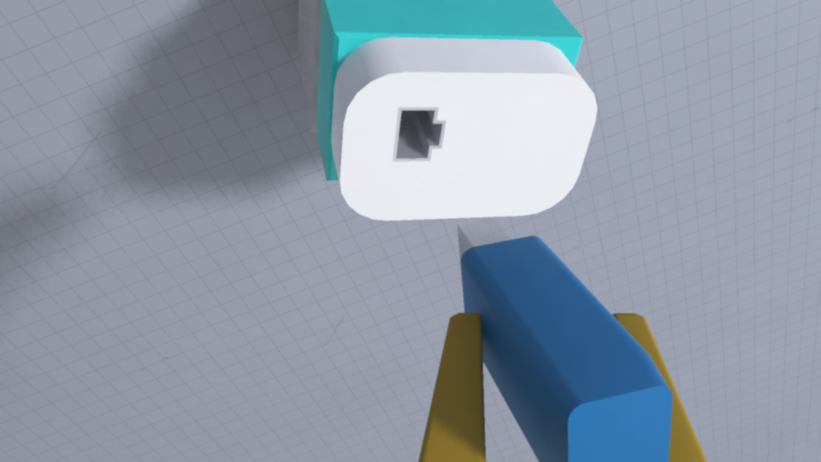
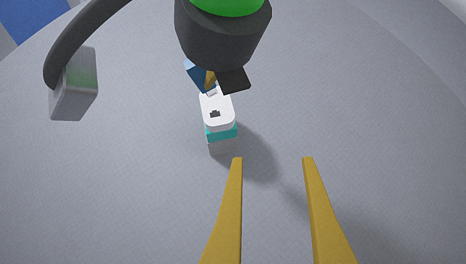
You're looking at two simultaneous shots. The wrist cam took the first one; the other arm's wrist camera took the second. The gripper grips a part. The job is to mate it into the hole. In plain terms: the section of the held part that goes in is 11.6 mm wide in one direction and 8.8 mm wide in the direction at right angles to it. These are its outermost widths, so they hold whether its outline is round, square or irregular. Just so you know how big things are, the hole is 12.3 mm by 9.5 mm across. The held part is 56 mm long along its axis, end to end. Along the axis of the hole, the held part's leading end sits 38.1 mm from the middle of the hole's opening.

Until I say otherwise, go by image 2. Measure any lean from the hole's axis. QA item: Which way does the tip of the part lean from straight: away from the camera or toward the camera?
The tip leans 2° away from the camera.
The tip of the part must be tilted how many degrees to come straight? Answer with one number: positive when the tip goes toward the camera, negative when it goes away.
+2°
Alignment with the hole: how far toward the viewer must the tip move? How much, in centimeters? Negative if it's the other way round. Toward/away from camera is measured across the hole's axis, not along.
0.4
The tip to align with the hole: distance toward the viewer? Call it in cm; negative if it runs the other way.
0.4
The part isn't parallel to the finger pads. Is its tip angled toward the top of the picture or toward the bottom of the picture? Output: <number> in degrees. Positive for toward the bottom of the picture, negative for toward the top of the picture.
16
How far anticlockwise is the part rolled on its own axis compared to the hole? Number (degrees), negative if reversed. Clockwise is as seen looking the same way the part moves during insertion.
9
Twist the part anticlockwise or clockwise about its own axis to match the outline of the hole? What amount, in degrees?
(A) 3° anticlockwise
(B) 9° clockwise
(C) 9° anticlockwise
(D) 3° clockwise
B
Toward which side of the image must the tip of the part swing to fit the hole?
Left
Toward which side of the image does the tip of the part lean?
Right
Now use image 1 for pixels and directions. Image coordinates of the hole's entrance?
(414, 134)
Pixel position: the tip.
(476, 248)
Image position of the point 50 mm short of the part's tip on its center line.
(596, 416)
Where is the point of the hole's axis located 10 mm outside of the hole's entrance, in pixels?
(424, 160)
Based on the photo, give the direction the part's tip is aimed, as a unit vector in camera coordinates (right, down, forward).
[-0.23, -0.40, 0.89]
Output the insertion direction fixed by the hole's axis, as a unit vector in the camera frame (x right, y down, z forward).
[-0.21, -0.63, 0.75]
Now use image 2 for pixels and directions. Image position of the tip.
(212, 93)
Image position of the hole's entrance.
(215, 114)
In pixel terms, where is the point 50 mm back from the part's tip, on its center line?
(194, 65)
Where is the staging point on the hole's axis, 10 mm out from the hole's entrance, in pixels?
(214, 110)
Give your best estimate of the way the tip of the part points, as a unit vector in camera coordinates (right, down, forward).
[0.26, 0.37, 0.89]
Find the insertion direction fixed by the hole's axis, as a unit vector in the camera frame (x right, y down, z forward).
[0.00, 0.45, 0.89]
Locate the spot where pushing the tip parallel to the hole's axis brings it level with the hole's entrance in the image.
(214, 111)
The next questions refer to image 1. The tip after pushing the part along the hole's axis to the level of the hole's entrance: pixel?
(430, 136)
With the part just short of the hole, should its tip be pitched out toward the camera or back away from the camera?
Out toward the camera
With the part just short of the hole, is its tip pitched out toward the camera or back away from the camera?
Back away from the camera
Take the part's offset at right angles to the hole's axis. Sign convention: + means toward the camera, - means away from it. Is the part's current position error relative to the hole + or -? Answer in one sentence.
The error is -.
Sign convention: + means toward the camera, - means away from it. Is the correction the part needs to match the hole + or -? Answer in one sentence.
The correction is +.
